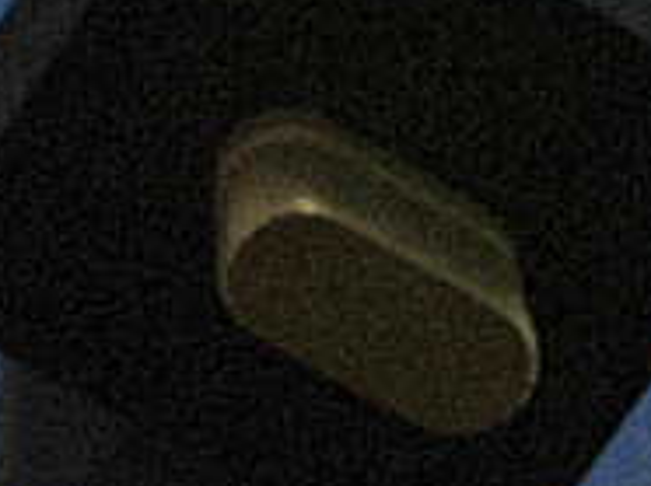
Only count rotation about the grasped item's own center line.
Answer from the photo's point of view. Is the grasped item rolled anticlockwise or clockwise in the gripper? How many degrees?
6.6 degrees clockwise
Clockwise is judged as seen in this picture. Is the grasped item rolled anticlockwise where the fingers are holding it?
no
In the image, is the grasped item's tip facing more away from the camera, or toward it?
toward
